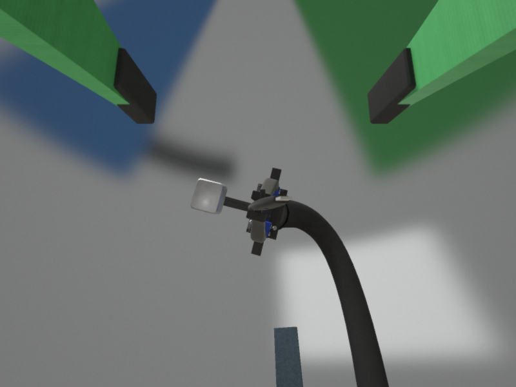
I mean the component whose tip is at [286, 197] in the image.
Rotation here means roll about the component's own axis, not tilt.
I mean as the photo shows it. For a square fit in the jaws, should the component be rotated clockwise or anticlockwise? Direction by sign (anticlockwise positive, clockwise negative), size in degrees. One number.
-14.0
